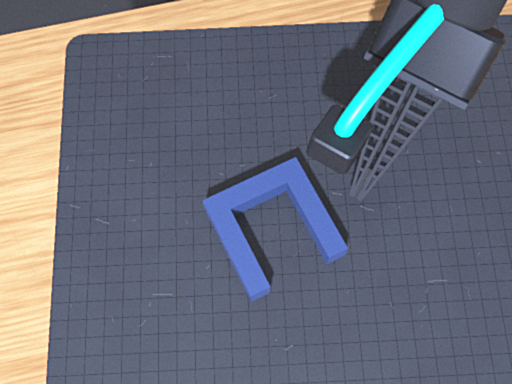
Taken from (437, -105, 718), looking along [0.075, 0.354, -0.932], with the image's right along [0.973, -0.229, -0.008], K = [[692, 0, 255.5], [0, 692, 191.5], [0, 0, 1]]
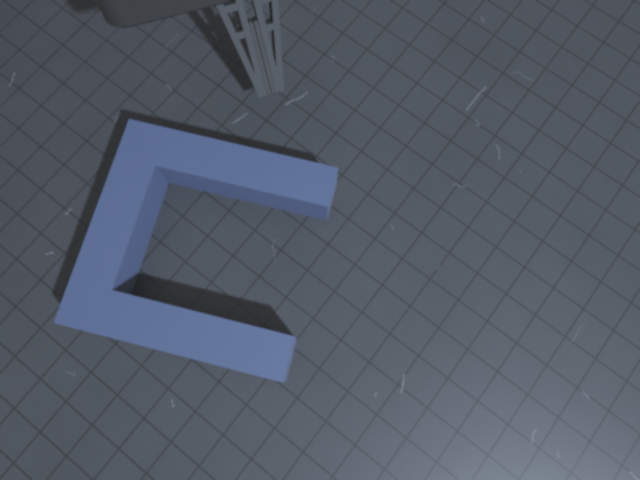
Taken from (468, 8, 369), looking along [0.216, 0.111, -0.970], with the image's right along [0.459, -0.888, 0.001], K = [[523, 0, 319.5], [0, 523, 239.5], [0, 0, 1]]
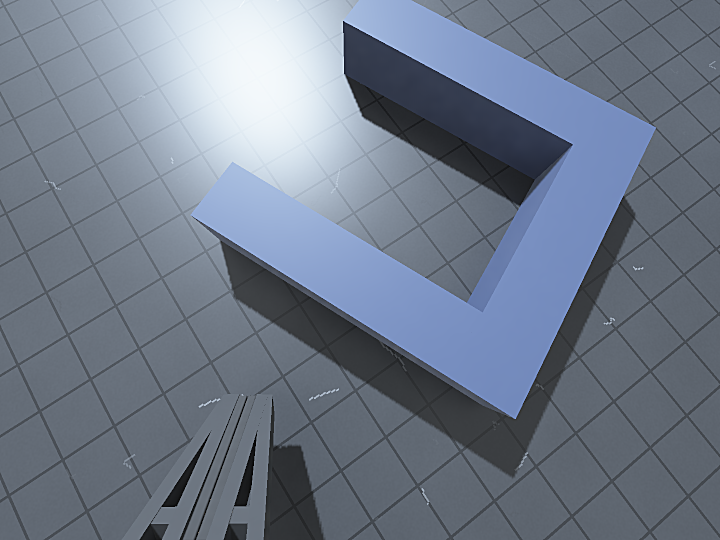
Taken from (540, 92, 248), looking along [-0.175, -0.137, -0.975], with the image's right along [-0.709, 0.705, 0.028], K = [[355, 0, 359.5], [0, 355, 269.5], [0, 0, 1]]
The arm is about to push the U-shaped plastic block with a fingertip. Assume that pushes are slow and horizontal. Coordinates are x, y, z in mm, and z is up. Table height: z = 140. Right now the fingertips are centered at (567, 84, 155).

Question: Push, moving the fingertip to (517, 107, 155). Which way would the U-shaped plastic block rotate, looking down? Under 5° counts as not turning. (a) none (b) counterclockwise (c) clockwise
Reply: b

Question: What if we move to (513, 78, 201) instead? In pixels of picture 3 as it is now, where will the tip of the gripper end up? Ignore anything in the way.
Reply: (410, 142)

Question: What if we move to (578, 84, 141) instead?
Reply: (232, 427)

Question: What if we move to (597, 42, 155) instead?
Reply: (41, 366)
